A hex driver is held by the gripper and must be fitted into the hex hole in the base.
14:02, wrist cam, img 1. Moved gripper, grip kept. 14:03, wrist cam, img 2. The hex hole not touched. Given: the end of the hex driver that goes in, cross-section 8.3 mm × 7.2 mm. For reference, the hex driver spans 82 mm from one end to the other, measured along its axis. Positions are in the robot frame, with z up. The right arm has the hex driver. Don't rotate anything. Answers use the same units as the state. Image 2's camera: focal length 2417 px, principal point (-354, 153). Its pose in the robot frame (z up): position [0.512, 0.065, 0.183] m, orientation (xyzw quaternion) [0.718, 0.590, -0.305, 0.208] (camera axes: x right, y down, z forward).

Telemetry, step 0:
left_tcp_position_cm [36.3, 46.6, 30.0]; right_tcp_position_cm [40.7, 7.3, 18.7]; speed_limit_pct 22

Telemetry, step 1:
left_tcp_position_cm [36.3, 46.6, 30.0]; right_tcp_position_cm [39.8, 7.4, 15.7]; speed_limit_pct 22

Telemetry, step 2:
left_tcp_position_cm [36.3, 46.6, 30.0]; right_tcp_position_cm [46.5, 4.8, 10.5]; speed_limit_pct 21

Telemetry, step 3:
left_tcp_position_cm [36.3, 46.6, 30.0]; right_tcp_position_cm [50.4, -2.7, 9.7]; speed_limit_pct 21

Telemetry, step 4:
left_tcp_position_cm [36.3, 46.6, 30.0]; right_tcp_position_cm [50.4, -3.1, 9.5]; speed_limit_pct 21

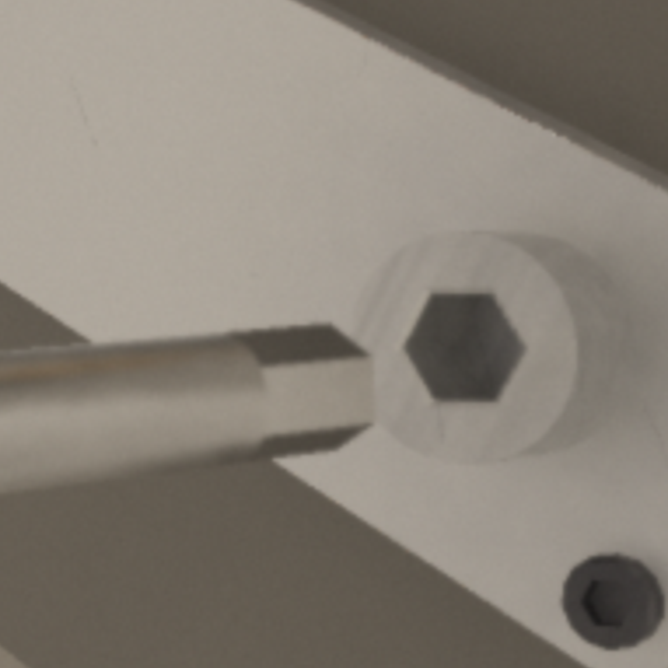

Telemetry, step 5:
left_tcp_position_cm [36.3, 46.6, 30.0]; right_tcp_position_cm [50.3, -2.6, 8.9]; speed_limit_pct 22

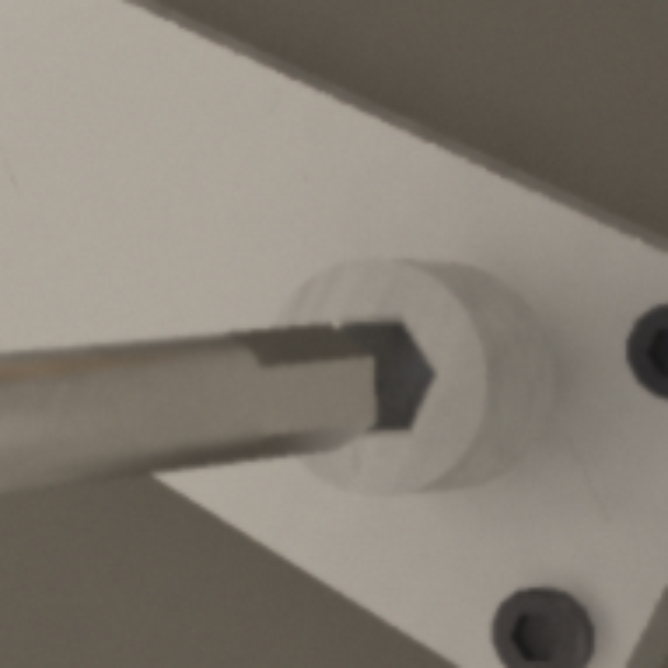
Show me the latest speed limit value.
22%
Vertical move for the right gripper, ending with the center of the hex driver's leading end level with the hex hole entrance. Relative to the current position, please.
[0.0, 0.0, -1.1]
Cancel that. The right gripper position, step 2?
[46.5, 4.8, 10.5]
